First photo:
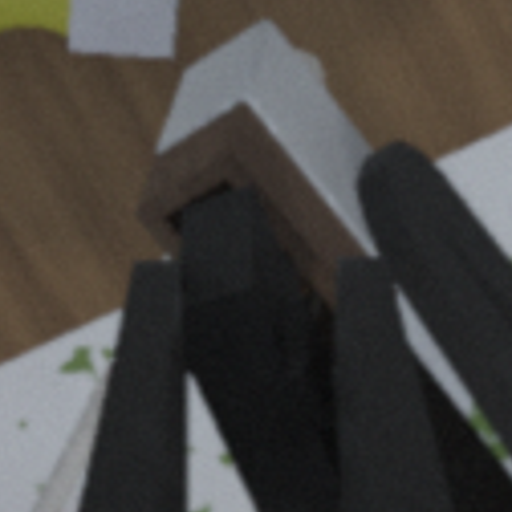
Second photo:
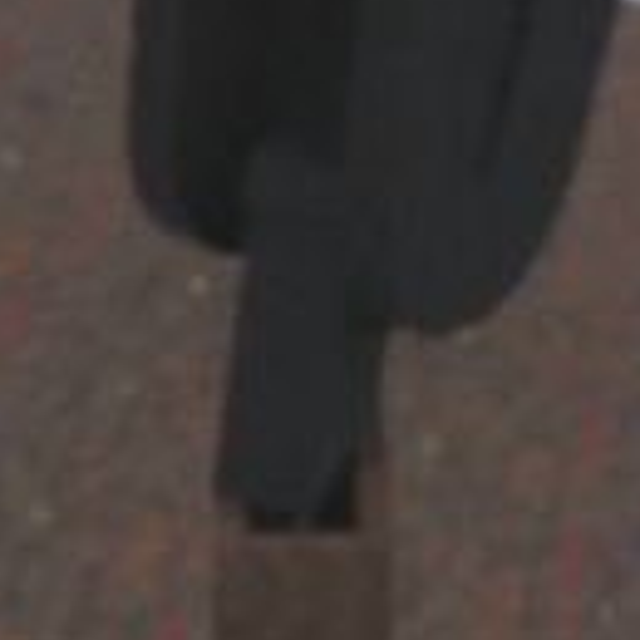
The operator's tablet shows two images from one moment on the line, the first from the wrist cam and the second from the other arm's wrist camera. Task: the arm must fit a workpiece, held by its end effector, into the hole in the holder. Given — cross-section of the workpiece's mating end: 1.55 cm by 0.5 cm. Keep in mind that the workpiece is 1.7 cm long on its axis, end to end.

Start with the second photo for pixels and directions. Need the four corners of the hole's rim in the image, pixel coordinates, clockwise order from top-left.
[249, 396], [352, 395], [361, 533], [245, 534]
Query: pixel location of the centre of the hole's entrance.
[302, 461]
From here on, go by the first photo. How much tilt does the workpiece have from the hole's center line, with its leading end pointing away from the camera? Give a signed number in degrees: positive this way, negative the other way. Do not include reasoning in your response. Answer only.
6
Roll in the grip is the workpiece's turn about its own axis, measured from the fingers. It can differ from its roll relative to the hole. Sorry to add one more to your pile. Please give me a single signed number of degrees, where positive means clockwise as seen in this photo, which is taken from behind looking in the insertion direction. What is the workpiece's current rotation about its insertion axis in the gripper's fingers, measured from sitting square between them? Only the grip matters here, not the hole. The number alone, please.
-21
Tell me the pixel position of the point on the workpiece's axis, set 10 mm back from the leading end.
[261, 360]
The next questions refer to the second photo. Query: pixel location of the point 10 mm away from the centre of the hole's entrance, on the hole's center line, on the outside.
[301, 277]
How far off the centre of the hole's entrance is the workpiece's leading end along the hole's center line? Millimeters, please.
0.7 mm
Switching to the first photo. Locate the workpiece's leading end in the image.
[261, 290]
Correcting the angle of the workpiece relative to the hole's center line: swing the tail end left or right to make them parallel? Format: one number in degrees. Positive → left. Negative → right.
5
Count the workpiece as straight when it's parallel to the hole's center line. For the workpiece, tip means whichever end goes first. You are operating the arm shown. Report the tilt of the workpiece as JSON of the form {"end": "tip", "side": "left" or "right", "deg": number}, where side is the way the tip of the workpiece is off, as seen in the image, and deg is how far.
{"end": "tip", "side": "left", "deg": 5}
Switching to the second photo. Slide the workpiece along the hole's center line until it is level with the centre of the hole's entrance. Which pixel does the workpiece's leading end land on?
[298, 461]
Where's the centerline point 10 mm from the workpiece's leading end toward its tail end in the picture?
[326, 265]
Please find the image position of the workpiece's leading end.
[298, 448]
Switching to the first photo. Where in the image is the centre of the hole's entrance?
[264, 283]
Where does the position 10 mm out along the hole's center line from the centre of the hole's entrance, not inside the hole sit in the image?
[247, 364]
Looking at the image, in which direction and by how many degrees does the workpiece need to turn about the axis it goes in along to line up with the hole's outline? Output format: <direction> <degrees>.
counterclockwise 14
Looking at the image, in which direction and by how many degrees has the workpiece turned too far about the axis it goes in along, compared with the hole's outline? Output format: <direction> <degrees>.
clockwise 14
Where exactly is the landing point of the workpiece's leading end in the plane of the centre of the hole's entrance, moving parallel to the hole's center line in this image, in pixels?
[262, 285]
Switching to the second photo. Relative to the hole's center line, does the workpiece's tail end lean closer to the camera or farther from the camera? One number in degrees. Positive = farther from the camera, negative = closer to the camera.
0
